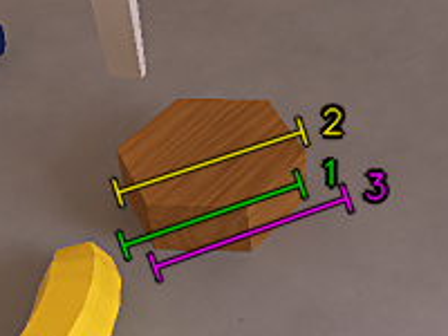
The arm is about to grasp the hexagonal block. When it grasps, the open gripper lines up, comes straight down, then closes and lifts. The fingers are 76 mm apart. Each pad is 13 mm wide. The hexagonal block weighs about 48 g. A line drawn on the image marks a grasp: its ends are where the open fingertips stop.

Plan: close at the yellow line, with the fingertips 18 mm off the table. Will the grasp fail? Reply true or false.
false
